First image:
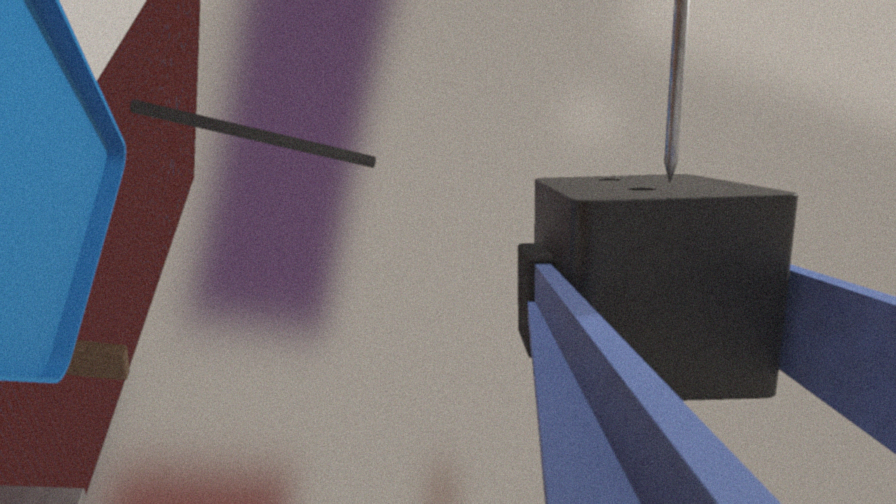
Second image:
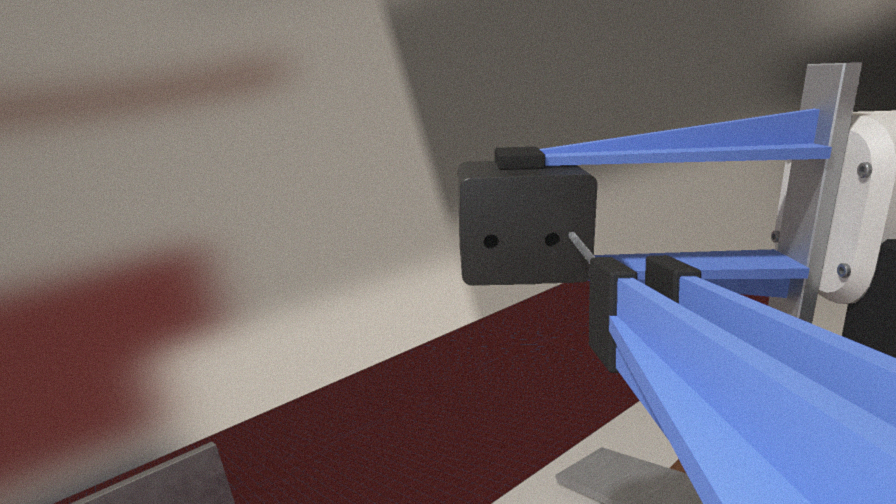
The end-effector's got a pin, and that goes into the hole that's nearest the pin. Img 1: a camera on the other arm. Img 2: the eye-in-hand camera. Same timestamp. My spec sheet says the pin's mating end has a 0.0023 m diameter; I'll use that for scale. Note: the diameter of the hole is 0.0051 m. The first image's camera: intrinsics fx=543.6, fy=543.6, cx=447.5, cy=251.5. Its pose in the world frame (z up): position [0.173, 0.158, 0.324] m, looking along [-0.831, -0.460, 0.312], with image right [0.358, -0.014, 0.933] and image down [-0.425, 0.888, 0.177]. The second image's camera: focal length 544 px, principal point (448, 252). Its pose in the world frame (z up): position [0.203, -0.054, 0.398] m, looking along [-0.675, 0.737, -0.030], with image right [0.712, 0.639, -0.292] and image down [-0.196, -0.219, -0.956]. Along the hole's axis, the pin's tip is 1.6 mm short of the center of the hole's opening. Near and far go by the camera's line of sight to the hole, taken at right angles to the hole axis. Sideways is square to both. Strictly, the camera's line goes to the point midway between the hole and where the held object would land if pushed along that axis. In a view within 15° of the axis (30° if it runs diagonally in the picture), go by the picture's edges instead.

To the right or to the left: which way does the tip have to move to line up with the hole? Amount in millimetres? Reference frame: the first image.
5 mm left

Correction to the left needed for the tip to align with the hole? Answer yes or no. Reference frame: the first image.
Yes

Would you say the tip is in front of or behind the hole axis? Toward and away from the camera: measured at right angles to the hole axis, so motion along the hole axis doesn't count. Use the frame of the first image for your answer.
In front

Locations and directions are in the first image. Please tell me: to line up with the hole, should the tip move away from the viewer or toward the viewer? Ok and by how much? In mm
4 mm away
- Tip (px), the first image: (669, 182)
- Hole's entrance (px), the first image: (641, 189)
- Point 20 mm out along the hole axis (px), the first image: (647, 74)
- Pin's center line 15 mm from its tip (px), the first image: (675, 92)
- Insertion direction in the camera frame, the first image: [0.03, 0.98, 0.22]
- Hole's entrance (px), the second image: (552, 240)
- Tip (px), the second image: (569, 232)
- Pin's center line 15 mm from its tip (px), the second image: (580, 245)
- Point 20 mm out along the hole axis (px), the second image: (565, 259)
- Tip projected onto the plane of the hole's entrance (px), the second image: (568, 231)
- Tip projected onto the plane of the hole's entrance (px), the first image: (669, 191)
